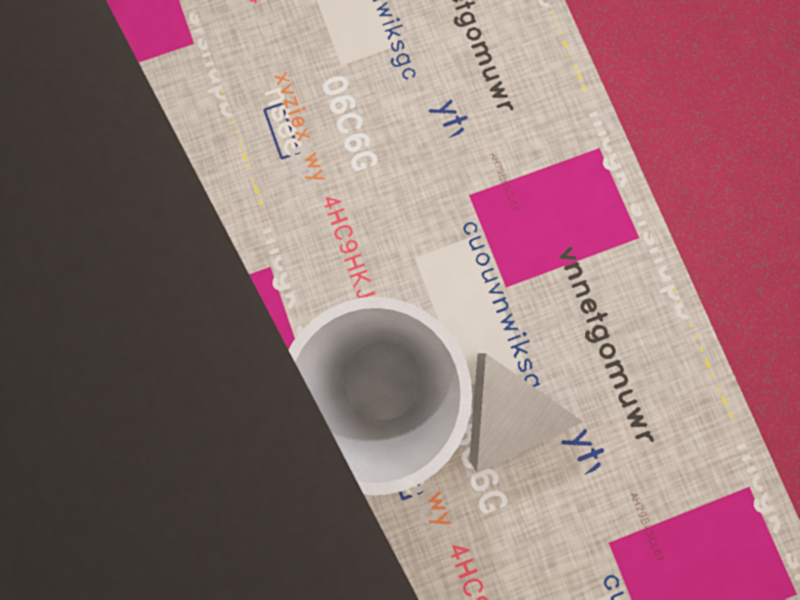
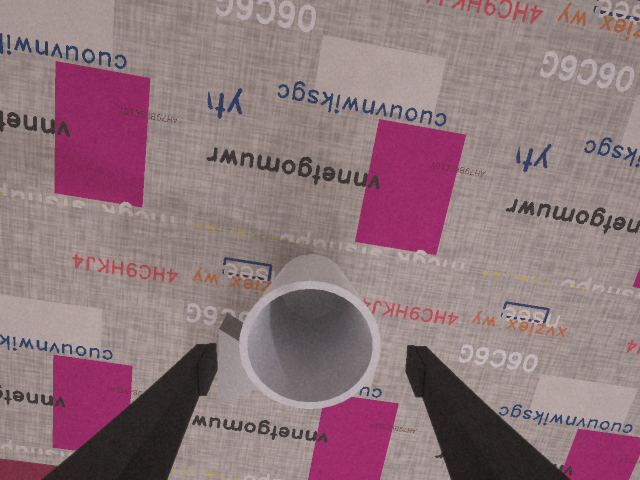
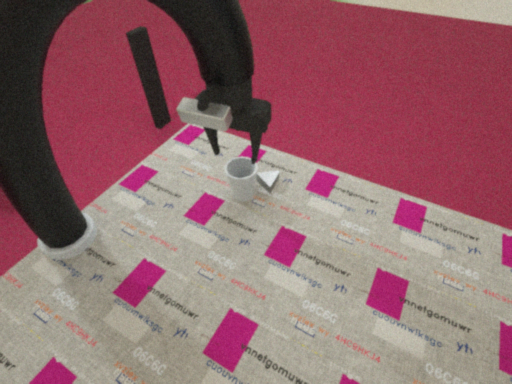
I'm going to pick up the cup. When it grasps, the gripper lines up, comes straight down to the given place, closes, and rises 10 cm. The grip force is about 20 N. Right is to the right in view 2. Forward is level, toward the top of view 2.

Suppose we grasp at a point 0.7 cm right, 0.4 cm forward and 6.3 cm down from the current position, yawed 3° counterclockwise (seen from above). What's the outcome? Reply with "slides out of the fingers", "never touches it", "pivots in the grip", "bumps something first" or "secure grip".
bumps something first
